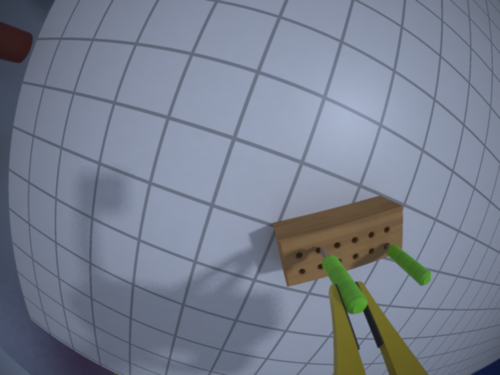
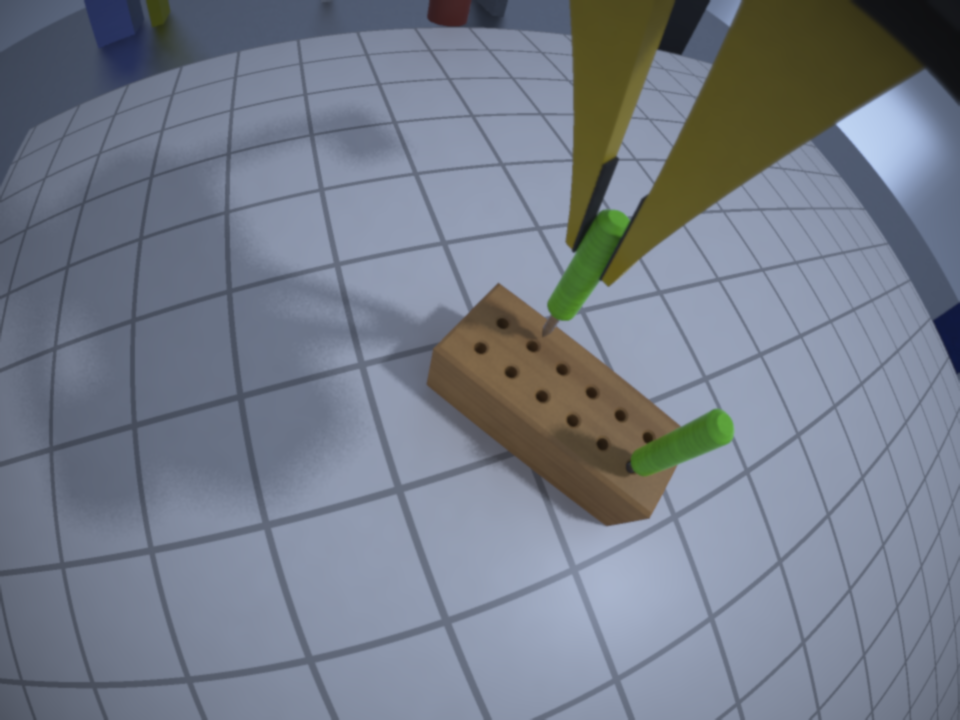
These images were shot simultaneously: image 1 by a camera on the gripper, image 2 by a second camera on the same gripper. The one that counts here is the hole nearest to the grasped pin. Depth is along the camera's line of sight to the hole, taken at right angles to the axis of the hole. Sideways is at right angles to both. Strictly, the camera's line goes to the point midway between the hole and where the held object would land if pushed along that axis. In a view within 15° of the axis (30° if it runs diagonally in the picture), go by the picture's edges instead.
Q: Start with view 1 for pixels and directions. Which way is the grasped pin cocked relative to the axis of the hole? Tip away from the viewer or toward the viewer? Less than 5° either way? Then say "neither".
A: neither
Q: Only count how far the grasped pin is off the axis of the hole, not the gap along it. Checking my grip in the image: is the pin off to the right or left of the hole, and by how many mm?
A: Right, 2.1 mm
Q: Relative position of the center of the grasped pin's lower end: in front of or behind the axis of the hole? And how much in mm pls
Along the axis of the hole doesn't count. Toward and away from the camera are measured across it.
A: in front, 2.9 mm
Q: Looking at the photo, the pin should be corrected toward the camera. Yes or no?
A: No
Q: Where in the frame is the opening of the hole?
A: [318, 251]
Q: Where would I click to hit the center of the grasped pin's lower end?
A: [320, 247]
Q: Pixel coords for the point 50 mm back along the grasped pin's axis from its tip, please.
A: [351, 295]
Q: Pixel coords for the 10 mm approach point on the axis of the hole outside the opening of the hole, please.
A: [323, 258]
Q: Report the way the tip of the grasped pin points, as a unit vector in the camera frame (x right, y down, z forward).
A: [0.00, -0.19, 0.98]
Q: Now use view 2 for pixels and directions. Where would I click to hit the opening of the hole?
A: [532, 345]
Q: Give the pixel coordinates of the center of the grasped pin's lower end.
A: [542, 337]
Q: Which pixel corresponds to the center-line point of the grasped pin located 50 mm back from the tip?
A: [603, 243]
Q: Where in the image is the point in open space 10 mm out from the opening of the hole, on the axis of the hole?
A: [541, 331]
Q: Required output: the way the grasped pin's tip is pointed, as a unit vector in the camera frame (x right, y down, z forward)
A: [-0.18, 0.42, 0.89]
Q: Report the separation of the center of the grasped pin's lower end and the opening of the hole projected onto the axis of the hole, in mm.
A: 2.3 mm
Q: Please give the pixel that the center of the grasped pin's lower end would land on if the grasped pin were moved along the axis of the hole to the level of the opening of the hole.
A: [540, 340]
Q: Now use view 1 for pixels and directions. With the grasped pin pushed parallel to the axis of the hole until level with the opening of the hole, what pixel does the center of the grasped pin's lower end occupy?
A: [319, 245]
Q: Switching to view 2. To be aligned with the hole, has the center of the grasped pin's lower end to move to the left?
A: yes
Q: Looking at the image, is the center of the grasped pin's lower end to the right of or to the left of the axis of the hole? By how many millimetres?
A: right, 1.2 mm
